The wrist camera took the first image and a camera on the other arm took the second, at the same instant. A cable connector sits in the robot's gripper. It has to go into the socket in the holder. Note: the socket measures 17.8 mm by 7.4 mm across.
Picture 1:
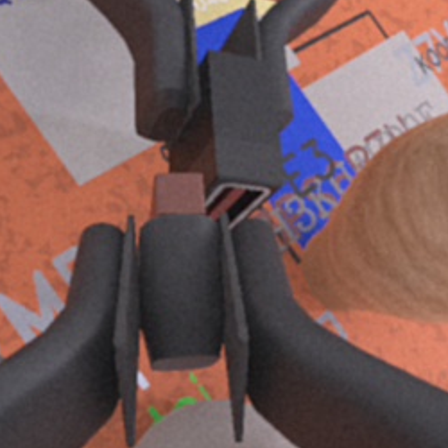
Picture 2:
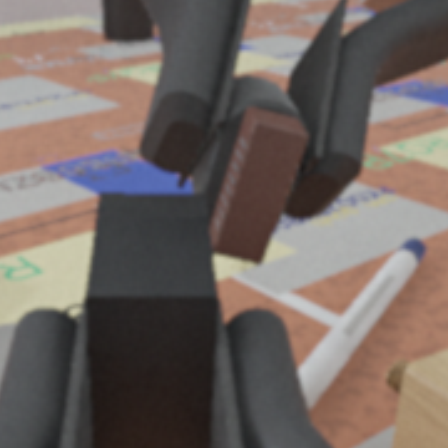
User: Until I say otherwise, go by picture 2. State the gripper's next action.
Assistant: Tilt the cable connector's tail end 2.1° to the right, pivoting on its leading end. Turn it 14.1° clockwise, as seen from its tail end. Shift the cable connector 13.9 mm to the left and 7.2 mm away from the viewer. Then slide it straight in.

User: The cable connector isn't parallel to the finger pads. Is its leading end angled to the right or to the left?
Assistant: right

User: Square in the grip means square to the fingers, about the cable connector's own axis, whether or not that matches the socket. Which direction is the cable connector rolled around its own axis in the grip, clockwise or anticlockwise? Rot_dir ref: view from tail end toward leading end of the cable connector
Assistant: clockwise
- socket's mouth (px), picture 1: (224, 210)
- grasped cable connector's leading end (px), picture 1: (173, 197)
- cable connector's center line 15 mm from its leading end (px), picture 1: (179, 293)
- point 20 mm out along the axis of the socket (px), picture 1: (232, 321)
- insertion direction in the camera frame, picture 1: [-0.06, -0.95, 0.32]
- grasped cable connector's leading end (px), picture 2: (258, 197)
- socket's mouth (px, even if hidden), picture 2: (152, 278)
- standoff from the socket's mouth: 3.4 mm
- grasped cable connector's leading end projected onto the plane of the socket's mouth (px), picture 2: (262, 208)
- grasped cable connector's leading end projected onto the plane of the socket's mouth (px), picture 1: (172, 177)

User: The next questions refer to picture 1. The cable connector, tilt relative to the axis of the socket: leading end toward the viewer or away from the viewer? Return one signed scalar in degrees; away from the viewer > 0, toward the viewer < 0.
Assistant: -2.4

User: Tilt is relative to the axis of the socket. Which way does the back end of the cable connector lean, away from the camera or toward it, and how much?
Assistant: Away from the camera, 2.4 degrees.
